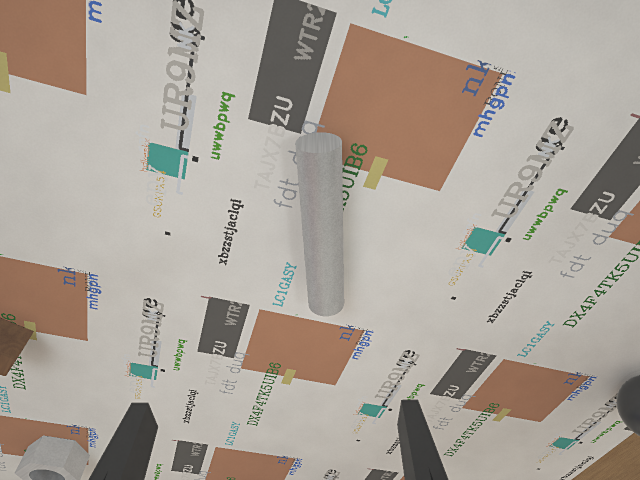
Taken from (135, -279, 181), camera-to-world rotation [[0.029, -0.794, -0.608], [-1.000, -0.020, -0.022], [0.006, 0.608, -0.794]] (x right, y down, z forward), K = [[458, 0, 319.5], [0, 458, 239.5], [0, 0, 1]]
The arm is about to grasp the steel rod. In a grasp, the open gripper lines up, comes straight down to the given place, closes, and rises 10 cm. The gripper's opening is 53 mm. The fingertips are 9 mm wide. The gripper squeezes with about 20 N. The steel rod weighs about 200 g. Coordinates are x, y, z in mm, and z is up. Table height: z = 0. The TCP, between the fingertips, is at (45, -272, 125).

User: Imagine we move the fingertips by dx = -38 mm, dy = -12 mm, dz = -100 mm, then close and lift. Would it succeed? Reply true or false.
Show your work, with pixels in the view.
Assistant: Open fingertips: (261, 257) and (381, 255)
Their height above the table: 26 mm
Way in: clear.
Between the pads: nothing. They close 7 mm short of it.
Answer: false
